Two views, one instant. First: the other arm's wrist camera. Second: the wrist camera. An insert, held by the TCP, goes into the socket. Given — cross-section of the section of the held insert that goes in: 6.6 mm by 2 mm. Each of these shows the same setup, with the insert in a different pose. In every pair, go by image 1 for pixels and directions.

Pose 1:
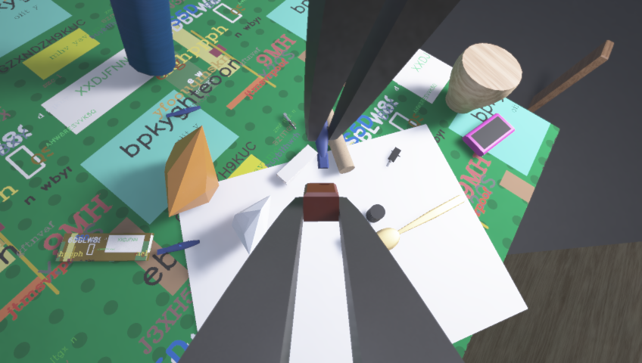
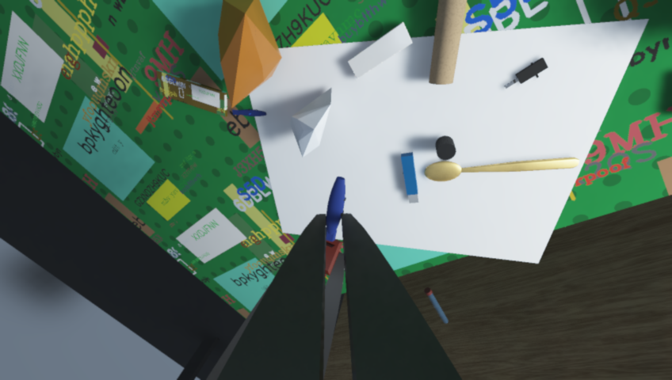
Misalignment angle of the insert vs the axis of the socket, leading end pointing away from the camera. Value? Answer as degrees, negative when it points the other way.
-30.0

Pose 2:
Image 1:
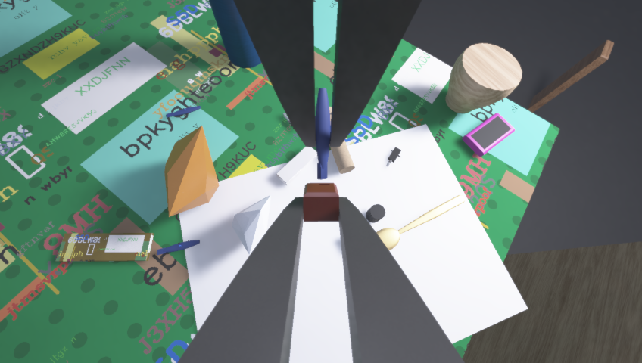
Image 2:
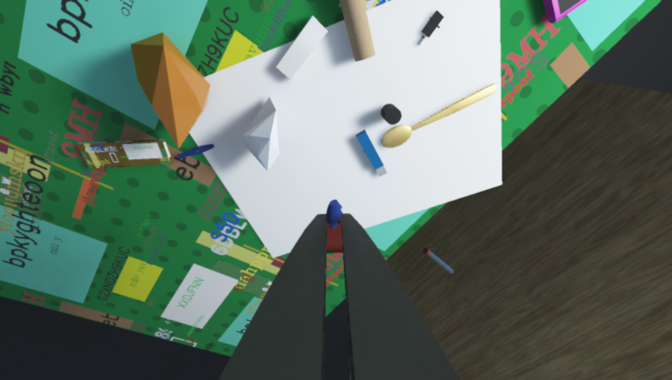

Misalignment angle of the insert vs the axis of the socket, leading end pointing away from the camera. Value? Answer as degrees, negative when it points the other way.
2.1

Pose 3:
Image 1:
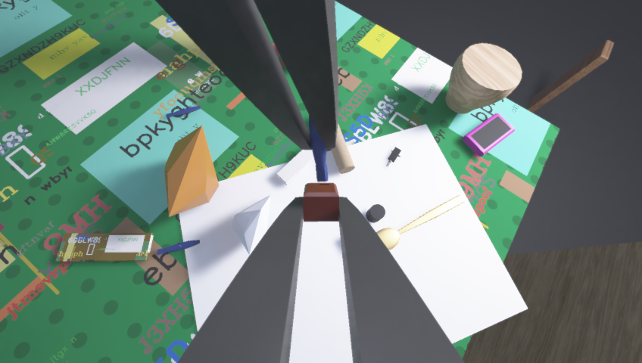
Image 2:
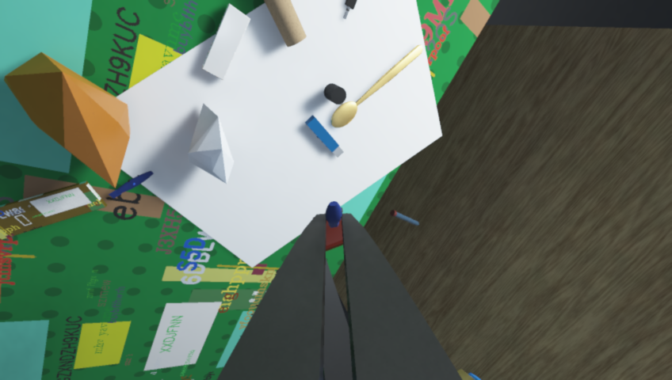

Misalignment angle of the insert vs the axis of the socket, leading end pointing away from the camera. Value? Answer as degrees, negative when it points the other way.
-2.0

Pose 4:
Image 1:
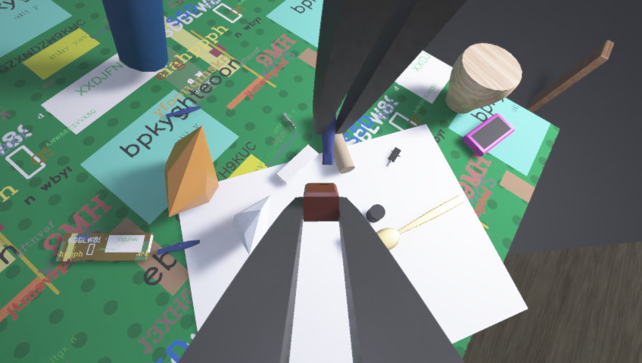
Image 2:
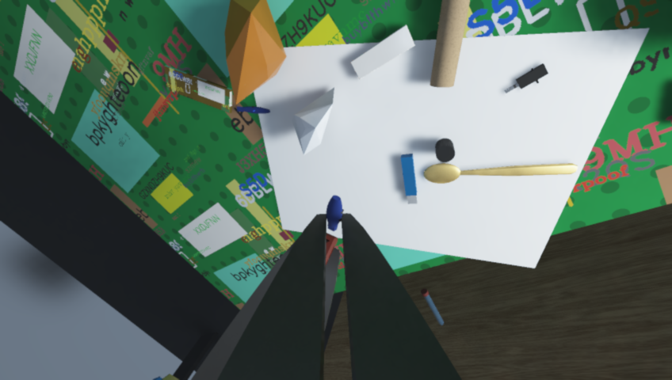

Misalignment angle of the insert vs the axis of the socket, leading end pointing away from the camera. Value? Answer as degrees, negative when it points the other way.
-6.7
